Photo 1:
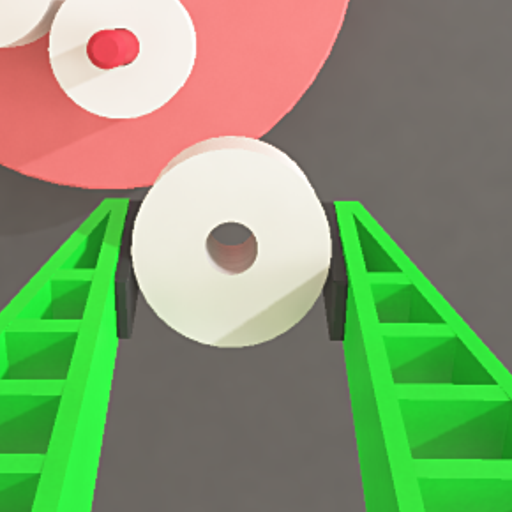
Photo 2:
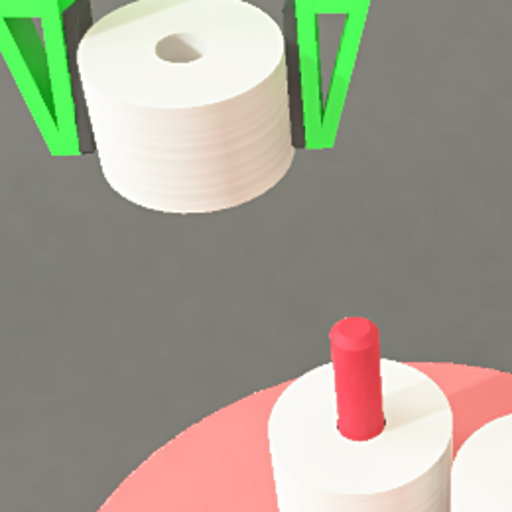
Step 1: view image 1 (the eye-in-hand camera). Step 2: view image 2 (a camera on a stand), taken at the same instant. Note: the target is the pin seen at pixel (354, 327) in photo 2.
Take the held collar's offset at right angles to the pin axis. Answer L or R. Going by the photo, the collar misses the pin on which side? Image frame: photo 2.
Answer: L

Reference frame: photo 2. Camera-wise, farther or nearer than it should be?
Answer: Farther

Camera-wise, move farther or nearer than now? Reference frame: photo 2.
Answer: Nearer
